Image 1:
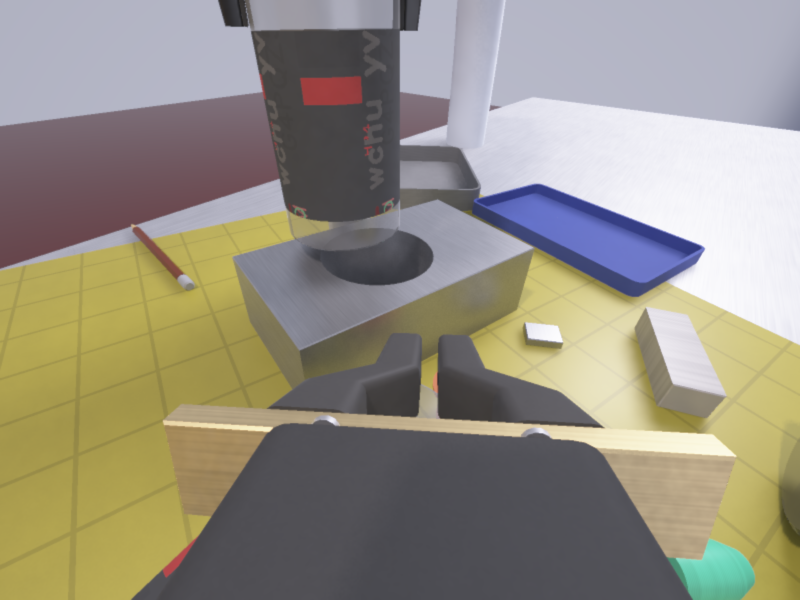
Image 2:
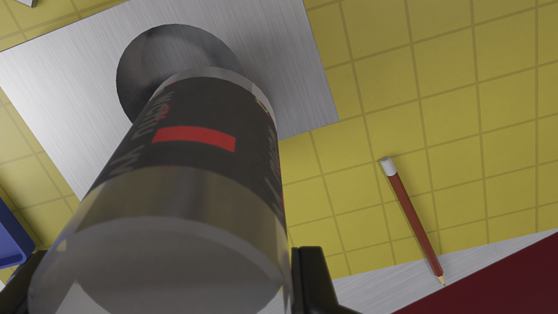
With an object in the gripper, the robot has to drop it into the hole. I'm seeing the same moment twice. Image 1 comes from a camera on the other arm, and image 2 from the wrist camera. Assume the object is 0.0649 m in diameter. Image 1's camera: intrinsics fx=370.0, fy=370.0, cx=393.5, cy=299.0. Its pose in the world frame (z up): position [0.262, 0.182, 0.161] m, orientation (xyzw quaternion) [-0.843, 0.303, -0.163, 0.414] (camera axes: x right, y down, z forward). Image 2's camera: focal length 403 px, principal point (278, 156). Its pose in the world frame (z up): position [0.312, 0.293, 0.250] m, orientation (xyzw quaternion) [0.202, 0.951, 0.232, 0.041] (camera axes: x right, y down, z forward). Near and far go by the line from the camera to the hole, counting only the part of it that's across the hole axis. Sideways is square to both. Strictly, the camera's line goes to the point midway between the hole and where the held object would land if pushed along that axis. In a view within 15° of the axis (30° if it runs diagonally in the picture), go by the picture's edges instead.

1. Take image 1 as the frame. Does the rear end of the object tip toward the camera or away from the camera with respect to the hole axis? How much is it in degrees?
away, 1°
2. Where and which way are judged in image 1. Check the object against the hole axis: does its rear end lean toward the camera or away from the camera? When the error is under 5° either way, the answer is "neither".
neither
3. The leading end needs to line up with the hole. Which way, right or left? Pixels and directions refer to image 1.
right
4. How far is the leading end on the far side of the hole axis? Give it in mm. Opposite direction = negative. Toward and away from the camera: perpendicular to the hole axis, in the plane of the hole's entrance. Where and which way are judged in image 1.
12.3
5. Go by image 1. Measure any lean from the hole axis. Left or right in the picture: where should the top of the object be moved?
Right
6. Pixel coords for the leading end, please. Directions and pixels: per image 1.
(345, 226)
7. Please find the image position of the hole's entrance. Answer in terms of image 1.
(377, 253)
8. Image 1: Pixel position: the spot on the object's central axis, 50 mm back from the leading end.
(337, 137)
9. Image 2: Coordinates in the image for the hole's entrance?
(182, 91)
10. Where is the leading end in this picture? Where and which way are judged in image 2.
(211, 128)
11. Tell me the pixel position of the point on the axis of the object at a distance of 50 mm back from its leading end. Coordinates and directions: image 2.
(199, 180)
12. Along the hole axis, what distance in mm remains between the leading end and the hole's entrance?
11.8 mm
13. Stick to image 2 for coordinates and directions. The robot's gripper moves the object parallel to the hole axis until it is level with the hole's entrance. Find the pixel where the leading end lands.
(214, 119)
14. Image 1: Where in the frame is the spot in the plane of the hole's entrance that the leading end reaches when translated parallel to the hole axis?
(346, 243)
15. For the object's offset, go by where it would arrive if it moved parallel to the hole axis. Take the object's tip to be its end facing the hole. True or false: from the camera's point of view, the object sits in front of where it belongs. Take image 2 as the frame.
False
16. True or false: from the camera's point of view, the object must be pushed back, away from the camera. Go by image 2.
False
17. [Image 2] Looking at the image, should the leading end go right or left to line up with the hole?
left
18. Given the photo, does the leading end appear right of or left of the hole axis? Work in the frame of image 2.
right
